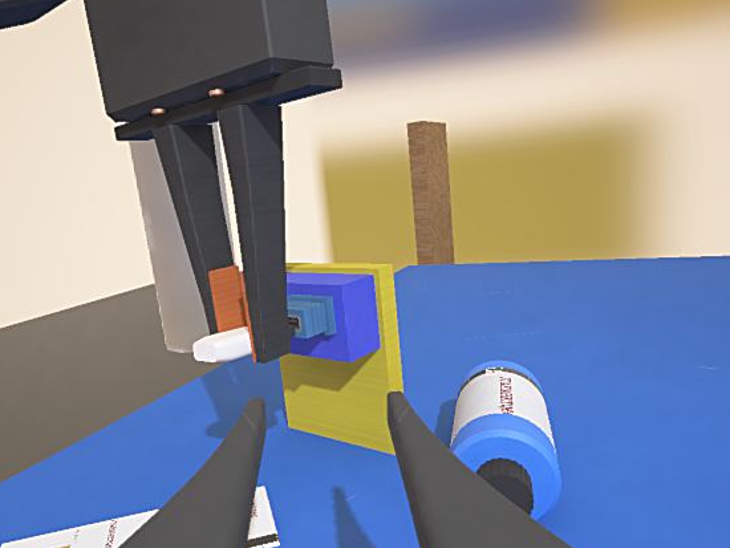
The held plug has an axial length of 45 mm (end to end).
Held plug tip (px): (284, 329)
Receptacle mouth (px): (288, 322)
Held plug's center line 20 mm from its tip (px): (252, 338)
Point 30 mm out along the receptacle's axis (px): (235, 342)
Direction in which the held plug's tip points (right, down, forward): [0.59, -0.16, 0.79]
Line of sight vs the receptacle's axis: 47°
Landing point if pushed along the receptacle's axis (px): (288, 328)

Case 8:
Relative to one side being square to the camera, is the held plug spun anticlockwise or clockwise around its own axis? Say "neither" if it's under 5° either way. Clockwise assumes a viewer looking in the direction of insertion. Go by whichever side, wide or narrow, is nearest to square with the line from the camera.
Clockwise

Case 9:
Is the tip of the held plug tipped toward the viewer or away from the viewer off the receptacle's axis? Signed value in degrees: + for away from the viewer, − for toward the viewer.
+5

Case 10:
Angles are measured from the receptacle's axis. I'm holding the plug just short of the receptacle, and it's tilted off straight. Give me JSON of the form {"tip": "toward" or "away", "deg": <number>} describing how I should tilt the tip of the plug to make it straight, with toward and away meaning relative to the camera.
{"tip": "toward", "deg": 5}

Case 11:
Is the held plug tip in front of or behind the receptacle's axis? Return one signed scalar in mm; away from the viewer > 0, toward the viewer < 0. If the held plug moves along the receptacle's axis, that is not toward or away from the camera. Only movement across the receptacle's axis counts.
+1

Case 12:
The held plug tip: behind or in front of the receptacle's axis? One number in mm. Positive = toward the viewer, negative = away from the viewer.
-1

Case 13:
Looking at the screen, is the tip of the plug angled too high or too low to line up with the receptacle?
Too low

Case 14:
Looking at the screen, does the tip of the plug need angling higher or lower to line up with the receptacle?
Higher

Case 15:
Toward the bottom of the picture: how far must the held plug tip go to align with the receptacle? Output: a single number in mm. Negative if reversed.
-2

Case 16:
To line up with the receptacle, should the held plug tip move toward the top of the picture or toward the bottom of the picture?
Up
